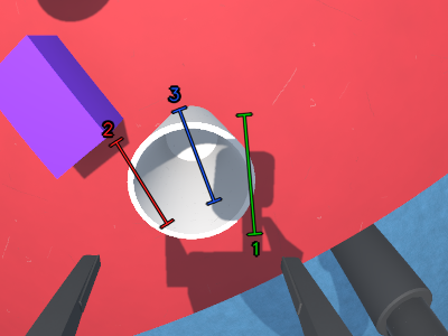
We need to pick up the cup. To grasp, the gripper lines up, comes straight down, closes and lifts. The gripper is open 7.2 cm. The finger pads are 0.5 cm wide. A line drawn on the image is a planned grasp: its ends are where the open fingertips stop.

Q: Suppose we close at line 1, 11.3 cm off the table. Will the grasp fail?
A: Yes.
